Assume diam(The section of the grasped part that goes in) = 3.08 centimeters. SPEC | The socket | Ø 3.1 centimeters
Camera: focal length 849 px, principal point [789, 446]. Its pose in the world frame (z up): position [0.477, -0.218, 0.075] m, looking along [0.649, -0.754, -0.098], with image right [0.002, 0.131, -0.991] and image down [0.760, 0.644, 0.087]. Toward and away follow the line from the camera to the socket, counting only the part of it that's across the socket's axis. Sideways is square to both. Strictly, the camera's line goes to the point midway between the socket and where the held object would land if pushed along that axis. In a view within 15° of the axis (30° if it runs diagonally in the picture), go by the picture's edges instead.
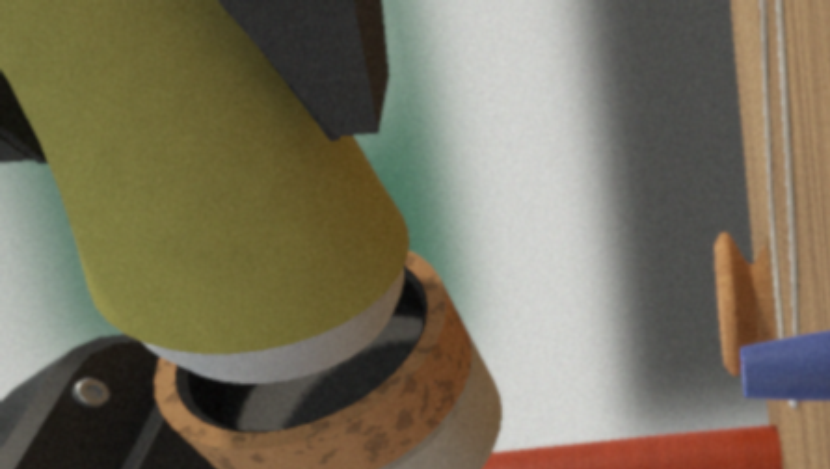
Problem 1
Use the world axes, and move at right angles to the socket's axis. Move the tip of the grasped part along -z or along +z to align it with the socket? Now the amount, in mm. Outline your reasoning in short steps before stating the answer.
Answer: Move right ≈ -0.1 mm, along [-0.20, -0.53, -0.82]
Move farther from the camera ≈ 0.0 mm, along [-0.13, -0.82, 0.56]
z: -0.1 × -0.82 + 0.0 × 0.56 = 0.1 mm
=> +z, 0.1 mm
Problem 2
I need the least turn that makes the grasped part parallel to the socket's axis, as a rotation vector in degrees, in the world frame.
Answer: [2, 11, 0]
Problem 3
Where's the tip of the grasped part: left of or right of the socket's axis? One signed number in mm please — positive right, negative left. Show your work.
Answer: Tip at [281, 303], socket at [304, 334]
Gap along the axis ≈ 5.7 mm
Pushed straight in, it lands at [304, 334]
Its miss has a component of 0.6 px right
Scale that way ≈ 8.08 px/mm
Offset = 0.6 / 8.08 = 0.1 mm
=> 0.1
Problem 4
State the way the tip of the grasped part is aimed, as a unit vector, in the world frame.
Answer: [0.97, -0.21, 0.10]
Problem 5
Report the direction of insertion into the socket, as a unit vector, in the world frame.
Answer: [0.97, -0.22, -0.09]
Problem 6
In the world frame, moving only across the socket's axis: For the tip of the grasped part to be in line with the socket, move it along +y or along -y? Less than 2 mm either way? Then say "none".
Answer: none
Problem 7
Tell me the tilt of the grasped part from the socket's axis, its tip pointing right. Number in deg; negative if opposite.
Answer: -9
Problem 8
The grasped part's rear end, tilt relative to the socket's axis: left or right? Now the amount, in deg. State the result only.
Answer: right, 9°
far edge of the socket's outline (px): [261, 278]
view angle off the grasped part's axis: 50°
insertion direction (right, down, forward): [0.06, 0.59, 0.81]
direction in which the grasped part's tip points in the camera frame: [-0.12, 0.61, 0.78]
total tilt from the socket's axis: 11°
